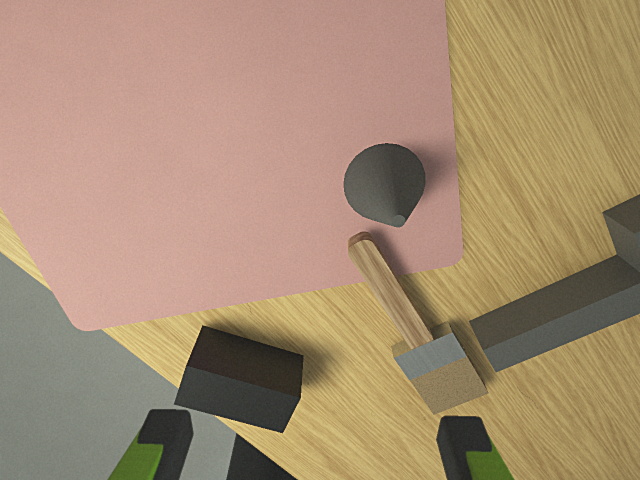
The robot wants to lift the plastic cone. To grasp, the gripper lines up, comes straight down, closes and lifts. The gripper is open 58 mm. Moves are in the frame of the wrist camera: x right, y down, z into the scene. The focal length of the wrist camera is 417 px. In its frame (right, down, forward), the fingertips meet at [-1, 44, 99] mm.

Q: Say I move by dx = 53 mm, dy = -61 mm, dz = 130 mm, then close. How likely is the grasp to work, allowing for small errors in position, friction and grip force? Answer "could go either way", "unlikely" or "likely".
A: likely
